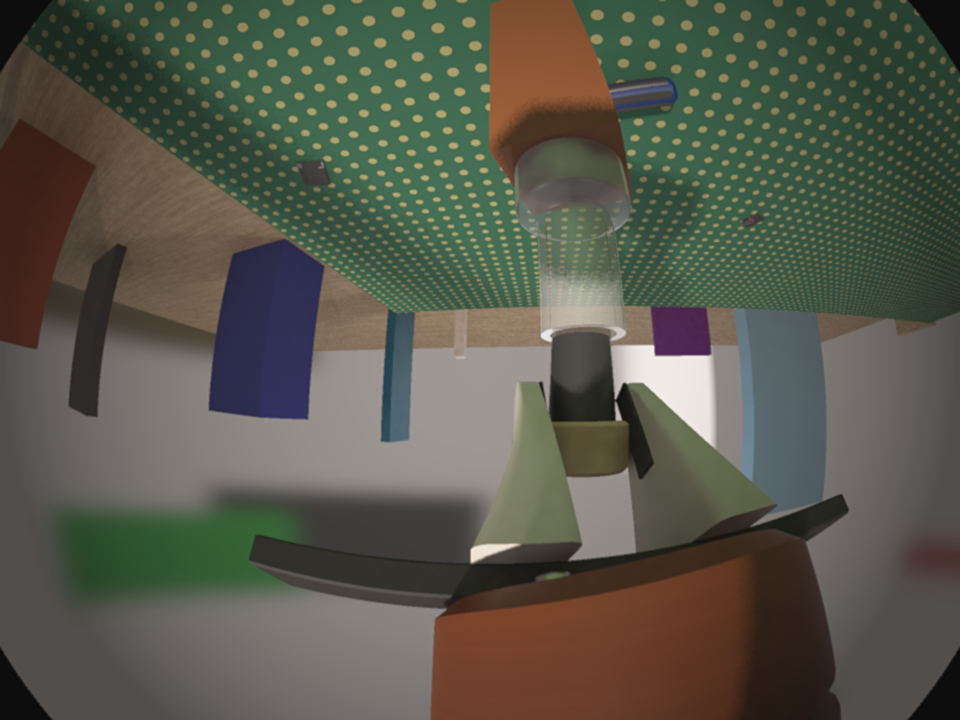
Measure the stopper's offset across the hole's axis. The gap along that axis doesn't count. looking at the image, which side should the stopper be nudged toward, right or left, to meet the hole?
right
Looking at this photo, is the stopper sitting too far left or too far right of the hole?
It's sitting too far left.
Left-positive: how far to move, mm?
-0.8 mm
